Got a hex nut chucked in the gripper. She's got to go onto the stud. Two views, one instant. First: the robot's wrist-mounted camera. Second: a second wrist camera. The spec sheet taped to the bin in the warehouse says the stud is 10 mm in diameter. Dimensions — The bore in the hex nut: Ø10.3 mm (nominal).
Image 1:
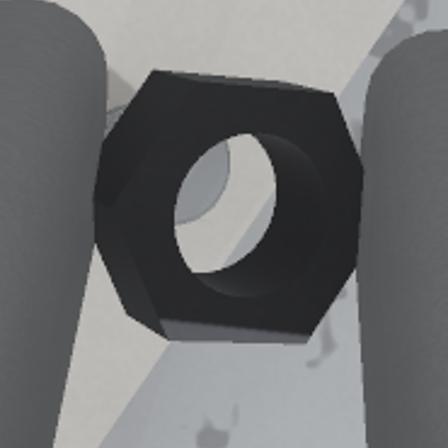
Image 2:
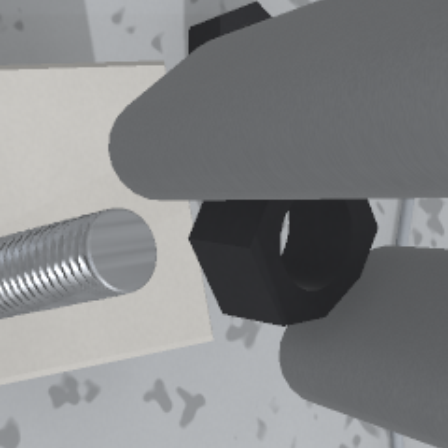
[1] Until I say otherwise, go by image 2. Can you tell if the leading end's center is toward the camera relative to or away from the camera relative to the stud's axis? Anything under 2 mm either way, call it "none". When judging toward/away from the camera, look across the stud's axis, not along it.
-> none

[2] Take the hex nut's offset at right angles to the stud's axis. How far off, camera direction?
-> 2 mm too close to the camera.

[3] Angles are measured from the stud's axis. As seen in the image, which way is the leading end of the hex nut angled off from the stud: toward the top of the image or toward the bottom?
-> top

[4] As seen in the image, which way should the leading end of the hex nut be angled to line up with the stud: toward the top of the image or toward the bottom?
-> bottom
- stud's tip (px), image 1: (170, 162)
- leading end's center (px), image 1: (204, 195)
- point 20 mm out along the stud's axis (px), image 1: (200, 168)
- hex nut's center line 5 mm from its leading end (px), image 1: (232, 207)
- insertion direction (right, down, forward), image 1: [-0.22, 0.01, 0.98]
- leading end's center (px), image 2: (253, 228)
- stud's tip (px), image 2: (124, 249)
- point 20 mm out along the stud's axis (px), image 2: (241, 222)
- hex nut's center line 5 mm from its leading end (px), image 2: (290, 233)
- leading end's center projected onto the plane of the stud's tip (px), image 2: (114, 259)
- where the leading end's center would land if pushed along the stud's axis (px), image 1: (168, 184)

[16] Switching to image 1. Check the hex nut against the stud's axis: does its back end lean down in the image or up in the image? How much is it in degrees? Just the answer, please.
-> down, 6.3°
